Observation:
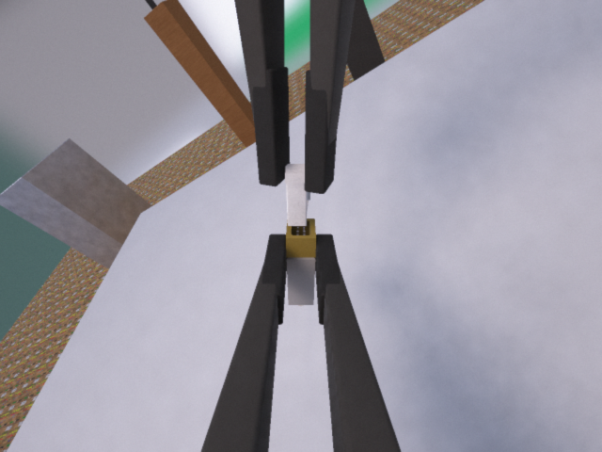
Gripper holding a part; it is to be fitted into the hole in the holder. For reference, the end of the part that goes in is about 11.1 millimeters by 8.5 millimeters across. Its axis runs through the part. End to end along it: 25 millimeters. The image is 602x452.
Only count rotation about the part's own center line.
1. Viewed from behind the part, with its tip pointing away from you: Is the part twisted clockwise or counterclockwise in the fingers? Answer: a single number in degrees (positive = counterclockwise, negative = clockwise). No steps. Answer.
21
